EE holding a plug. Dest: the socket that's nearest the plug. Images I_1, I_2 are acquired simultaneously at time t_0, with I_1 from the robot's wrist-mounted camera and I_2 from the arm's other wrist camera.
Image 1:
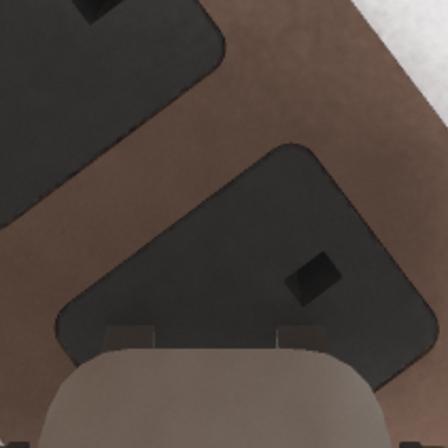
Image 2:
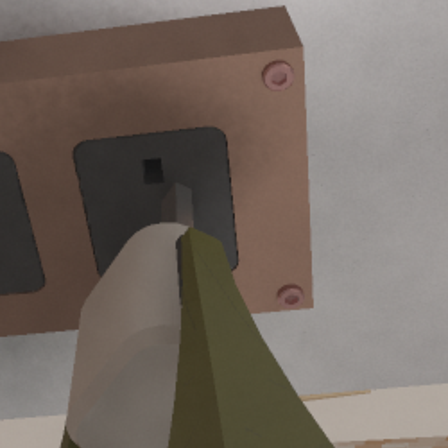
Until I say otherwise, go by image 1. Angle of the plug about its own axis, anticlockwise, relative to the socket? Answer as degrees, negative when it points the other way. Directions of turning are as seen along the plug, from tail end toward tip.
-37
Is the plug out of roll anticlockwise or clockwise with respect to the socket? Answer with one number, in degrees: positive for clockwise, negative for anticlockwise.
37
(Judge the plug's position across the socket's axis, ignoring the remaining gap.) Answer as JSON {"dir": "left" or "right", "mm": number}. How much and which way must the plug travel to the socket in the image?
{"dir": "right", "mm": 4.1}
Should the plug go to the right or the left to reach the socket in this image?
The right
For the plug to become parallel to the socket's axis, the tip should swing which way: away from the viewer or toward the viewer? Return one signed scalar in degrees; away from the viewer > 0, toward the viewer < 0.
-2
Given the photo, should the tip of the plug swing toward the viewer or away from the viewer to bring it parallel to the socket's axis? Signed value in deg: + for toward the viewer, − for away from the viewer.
2
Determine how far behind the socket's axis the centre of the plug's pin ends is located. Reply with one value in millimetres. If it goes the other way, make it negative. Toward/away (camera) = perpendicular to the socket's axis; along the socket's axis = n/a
0.4
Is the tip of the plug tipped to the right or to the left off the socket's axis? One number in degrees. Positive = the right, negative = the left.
0
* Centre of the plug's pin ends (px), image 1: (215, 339)
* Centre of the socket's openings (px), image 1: (246, 328)
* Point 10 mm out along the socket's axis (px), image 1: (249, 377)
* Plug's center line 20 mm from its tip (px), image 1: (215, 445)
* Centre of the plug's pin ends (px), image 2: (151, 228)
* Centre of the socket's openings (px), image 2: (158, 210)
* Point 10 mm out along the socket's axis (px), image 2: (159, 240)
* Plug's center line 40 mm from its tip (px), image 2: (148, 370)
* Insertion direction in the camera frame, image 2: [0.02, -0.46, 0.89]
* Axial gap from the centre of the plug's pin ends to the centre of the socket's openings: 1.5 mm
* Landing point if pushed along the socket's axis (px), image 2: (151, 223)
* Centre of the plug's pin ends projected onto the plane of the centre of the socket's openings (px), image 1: (215, 332)
